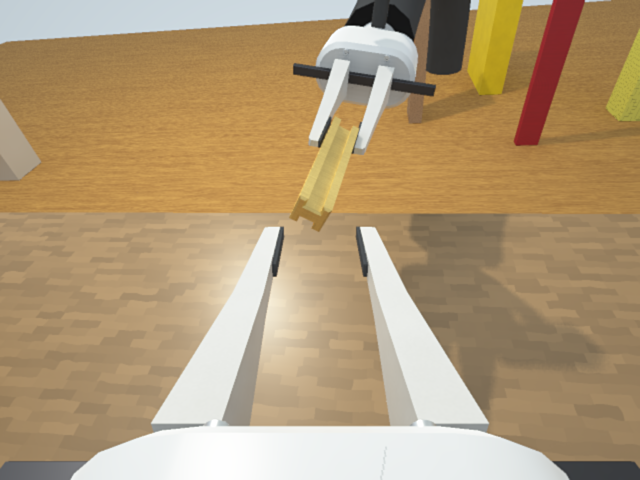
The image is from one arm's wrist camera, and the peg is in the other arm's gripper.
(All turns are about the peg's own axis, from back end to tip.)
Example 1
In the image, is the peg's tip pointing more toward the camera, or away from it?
toward

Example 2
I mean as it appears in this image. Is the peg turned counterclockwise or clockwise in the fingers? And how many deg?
clockwise, 18.9°

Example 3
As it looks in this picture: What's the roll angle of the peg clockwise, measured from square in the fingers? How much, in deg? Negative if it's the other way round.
18.9

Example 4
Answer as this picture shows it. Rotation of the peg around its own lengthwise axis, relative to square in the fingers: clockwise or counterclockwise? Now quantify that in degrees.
clockwise, 18.9°
